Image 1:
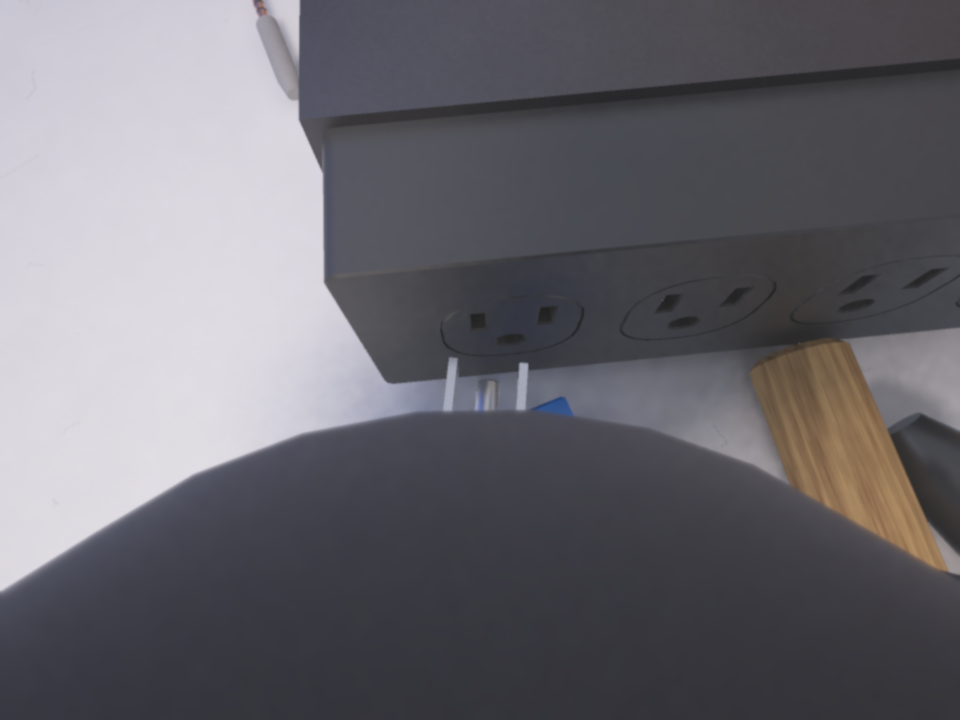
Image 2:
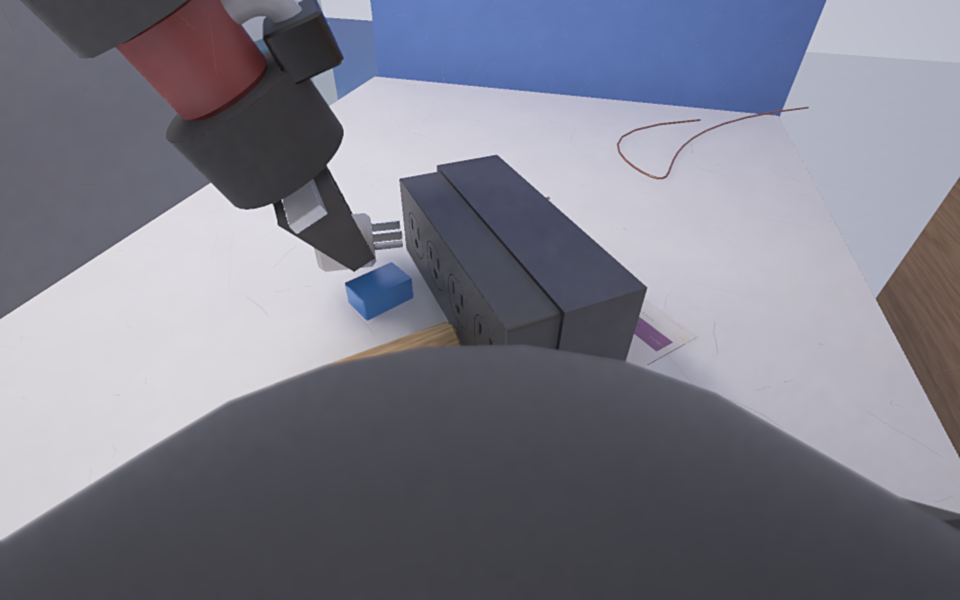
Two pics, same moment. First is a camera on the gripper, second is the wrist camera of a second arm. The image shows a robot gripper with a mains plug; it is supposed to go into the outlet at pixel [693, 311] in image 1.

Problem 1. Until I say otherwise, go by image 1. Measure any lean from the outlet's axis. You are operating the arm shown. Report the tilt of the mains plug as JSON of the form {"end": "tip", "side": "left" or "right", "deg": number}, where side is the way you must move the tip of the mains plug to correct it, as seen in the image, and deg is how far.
{"end": "tip", "side": "left", "deg": 10}

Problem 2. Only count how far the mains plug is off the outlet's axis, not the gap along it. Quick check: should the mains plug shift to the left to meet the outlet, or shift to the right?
It should shift to the right.

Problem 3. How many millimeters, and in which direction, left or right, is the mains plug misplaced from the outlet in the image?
40.5 mm, left

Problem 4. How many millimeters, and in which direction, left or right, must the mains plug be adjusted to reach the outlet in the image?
40.5 mm, right

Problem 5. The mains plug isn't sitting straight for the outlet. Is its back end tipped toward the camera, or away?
Toward

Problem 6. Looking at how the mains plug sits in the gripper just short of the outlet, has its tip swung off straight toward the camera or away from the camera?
Its tip has swung 3° away from the camera.
